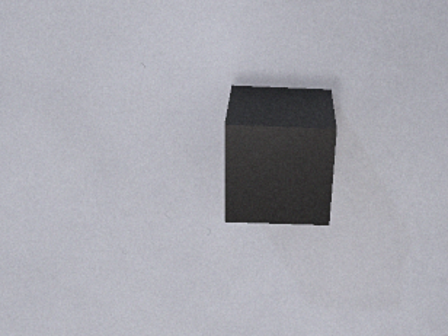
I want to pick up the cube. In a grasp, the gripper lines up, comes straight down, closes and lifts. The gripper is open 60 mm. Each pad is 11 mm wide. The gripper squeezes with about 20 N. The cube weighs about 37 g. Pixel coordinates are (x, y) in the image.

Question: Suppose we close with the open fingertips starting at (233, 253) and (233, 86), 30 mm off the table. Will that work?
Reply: Yes
